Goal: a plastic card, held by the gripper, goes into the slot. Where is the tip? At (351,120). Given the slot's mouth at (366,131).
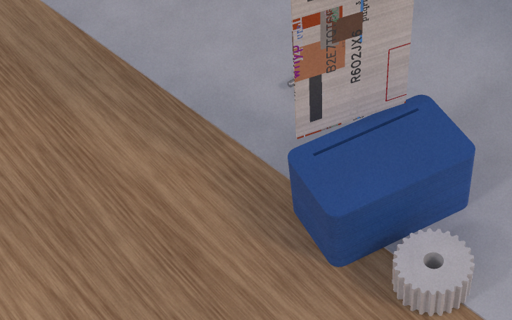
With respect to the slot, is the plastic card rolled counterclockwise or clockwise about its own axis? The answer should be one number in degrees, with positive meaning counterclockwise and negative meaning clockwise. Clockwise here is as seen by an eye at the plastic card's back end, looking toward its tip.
-2
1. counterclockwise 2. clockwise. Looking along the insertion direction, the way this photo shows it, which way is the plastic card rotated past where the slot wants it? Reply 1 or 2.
2
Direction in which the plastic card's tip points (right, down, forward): [0.02, 0.69, 0.73]
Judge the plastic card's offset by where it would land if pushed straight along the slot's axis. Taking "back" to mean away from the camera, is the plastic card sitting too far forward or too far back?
too far forward
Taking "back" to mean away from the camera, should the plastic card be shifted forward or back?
back
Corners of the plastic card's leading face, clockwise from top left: (299,137), (402,102), (403,104), (299,138)
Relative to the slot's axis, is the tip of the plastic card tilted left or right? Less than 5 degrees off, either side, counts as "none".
none
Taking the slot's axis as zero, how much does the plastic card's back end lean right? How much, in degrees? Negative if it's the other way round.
2
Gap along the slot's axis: 9.3 mm
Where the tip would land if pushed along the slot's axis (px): (352,135)
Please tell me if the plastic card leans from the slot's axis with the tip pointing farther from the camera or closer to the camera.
Closer
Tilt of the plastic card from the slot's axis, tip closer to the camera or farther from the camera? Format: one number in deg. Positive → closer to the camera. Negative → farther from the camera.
5
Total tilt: 5 degrees
